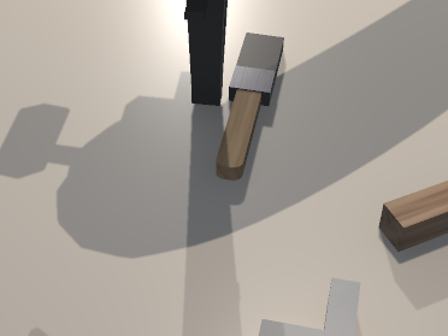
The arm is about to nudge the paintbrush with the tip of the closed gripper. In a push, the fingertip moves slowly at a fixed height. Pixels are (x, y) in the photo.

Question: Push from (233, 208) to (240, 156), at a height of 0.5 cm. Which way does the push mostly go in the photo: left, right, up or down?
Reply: up

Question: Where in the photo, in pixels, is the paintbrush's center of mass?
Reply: (249, 94)

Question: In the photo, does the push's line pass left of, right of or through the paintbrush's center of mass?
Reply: Through it

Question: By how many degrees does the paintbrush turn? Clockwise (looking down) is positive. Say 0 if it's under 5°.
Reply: 0
